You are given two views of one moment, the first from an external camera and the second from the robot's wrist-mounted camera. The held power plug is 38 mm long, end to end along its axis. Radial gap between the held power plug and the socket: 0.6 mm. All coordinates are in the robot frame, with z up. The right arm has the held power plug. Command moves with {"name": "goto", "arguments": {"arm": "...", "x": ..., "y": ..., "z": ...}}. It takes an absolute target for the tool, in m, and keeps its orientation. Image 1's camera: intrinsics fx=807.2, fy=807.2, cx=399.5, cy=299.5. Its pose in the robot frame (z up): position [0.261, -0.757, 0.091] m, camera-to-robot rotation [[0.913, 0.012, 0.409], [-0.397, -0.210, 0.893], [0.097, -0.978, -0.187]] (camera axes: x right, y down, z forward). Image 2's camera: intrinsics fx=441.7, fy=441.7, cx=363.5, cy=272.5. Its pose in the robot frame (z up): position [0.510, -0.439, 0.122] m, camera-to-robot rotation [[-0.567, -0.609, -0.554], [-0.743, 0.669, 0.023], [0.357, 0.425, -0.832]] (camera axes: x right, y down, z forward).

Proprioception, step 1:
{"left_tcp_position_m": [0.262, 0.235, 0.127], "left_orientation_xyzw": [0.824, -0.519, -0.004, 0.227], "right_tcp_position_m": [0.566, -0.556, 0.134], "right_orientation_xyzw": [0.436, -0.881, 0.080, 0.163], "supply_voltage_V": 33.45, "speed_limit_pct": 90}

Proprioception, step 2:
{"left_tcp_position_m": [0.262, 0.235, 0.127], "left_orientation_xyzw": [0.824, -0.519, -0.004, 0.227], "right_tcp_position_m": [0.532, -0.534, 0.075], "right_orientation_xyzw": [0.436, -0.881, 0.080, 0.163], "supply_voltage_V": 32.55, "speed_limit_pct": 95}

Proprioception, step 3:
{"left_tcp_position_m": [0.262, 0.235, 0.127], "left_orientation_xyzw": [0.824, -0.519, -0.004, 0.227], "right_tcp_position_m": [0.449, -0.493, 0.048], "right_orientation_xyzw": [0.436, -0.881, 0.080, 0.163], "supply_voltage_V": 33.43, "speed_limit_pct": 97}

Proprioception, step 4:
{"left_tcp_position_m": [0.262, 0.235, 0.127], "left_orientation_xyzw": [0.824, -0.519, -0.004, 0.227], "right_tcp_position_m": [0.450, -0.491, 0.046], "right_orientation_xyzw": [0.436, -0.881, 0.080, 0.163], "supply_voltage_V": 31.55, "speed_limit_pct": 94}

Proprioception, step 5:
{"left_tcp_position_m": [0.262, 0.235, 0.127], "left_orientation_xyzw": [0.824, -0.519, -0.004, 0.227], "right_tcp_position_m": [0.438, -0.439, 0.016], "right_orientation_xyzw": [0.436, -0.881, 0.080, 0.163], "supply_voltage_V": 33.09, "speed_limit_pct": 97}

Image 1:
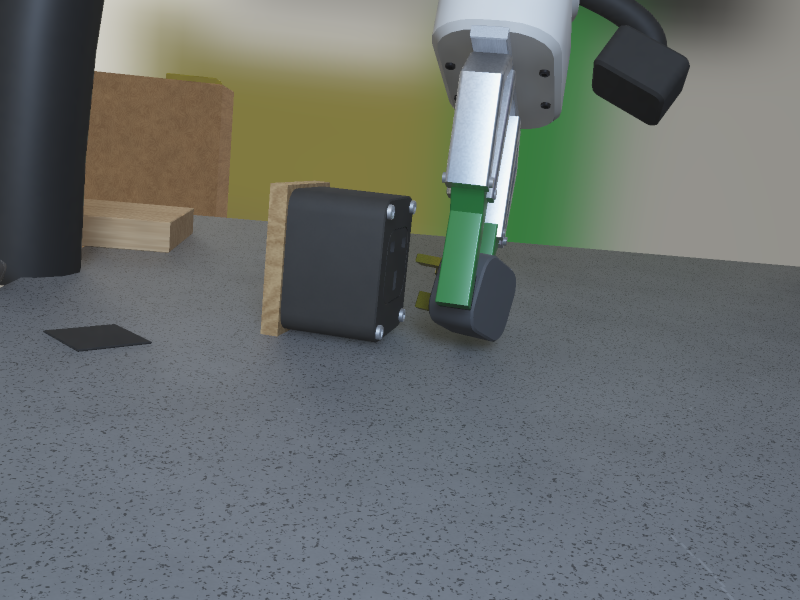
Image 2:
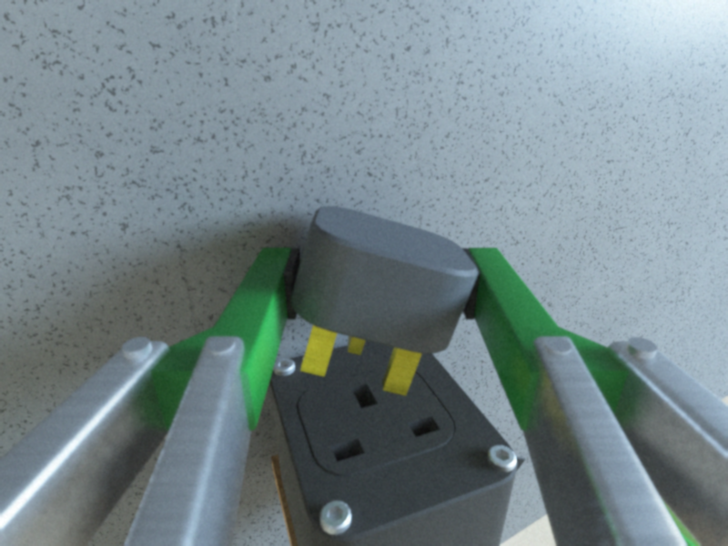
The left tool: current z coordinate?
0.127 m

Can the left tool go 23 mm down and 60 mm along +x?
{"name": "goto", "arguments": {"arm": "left", "x": 0.322, "y": 0.235, "z": 0.104}}
